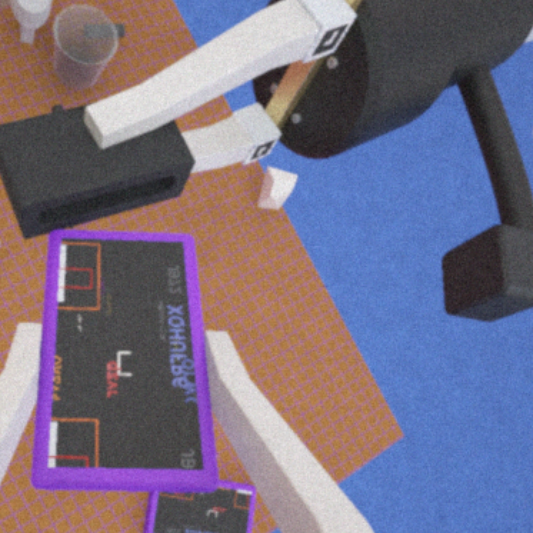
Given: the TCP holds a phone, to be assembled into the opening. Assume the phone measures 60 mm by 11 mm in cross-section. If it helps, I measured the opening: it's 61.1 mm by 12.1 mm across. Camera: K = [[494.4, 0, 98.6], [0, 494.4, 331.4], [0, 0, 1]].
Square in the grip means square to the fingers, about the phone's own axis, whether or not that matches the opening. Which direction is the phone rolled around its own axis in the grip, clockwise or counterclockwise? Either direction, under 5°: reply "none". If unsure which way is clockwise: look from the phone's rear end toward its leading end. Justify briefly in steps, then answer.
Across its leading end, its midline runs from x=51, y=236 to x=190, y=240
Square in the fingers, that would run from x=51, y=234 to x=189, y=242
So it's rolled about 2° counterclockwise
Final answer: none
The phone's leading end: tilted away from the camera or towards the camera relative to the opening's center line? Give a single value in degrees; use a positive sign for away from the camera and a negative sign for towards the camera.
+17
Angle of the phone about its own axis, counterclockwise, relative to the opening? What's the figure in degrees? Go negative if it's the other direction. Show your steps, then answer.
Across its leading end, its midline runs from x=51, y=236 to x=190, y=240
Matched to the opening, that would run from x=51, y=234 to x=189, y=242
So it's rolled about 2° counterclockwise
Final answer: +2
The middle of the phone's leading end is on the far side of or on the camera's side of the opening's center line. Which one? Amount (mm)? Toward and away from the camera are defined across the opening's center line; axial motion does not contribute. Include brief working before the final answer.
Leading end at x=121, y=238, opening at x=108, y=201
Gap along the axis ≈ 15.8 mm
Pushed straight in, it lands at x=107, y=207
Its miss has a component of 4.6 px away from the camera
Scale that way ≈ 1.16 px/mm
Offset = 4.6 / 1.16 = 4.0 mm
Final answer: far side, 4.0 mm
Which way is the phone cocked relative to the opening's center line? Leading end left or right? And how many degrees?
right, 18°
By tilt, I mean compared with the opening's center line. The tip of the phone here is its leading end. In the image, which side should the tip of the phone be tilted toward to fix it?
Left
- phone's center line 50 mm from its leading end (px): x=123, y=346
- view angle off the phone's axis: 51°
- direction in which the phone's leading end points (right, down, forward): [0.01, -0.88, 0.47]
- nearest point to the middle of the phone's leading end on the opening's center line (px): x=122, y=233
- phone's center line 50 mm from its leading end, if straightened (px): x=168, y=347
